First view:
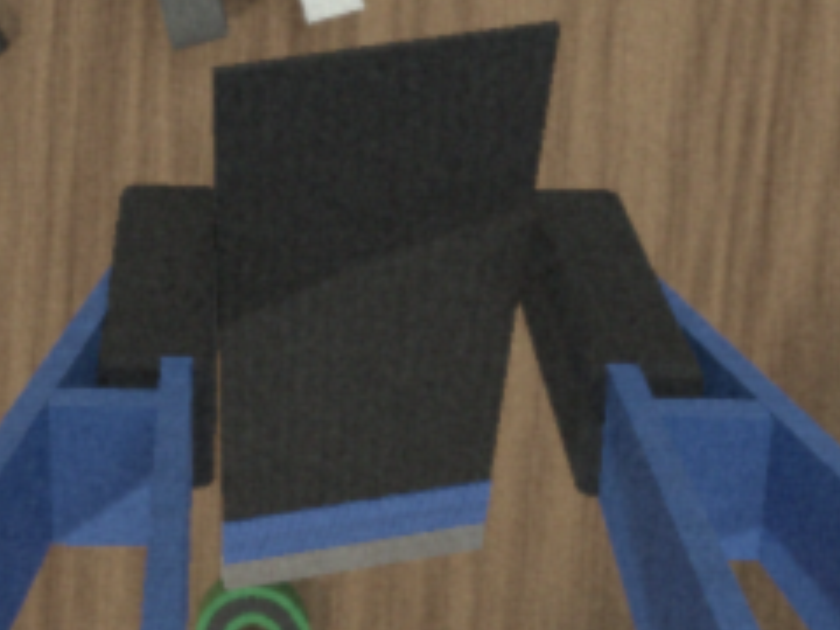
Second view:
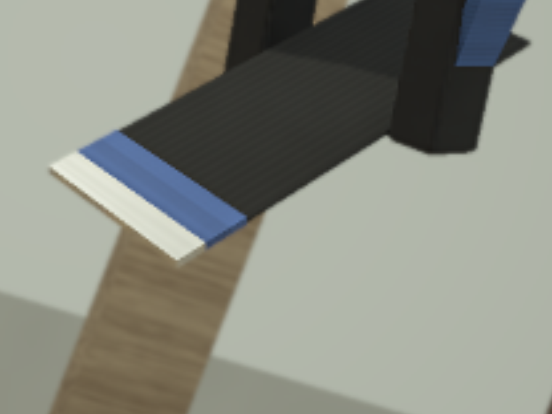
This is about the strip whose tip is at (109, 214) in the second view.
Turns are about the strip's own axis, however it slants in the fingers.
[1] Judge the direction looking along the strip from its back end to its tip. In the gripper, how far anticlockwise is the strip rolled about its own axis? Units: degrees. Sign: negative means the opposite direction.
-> +11
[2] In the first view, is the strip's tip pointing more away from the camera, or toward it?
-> Away
